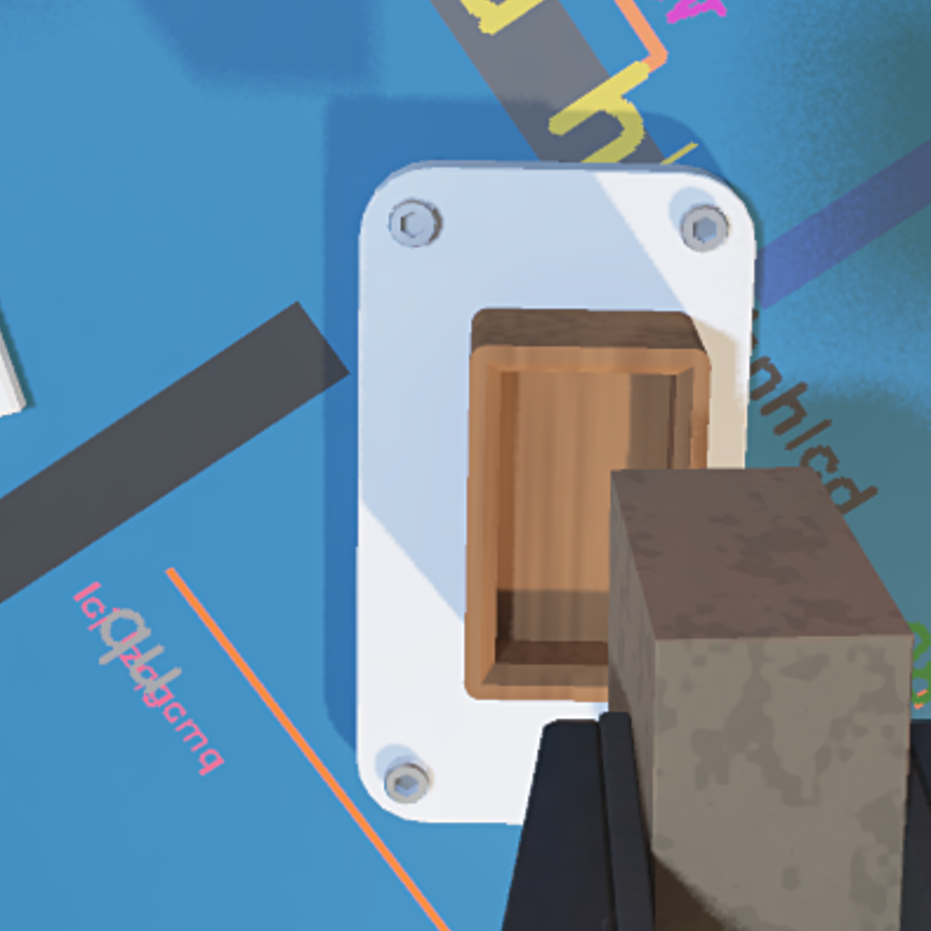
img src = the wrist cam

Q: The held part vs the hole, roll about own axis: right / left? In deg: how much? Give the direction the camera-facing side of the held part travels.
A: Left, 1 deg
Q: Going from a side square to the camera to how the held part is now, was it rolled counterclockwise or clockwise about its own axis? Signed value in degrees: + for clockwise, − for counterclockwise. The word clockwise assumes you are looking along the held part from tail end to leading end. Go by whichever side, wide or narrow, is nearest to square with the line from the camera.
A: 18
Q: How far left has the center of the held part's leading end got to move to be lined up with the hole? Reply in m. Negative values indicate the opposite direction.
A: 0.008
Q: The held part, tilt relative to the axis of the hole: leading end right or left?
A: Left
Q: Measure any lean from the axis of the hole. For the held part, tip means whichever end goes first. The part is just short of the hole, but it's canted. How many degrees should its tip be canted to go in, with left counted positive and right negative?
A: -2°
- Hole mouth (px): [585, 528]
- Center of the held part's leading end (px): [707, 641]
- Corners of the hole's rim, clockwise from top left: [501, 376], [678, 379], [666, 674], [494, 671]
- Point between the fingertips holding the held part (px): [743, 763]
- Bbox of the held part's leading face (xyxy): [606, 465, 811, 810]
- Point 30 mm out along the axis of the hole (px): [610, 711]
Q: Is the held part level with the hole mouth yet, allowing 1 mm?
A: No
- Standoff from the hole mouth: 0.024 m
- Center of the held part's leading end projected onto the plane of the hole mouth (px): [670, 508]
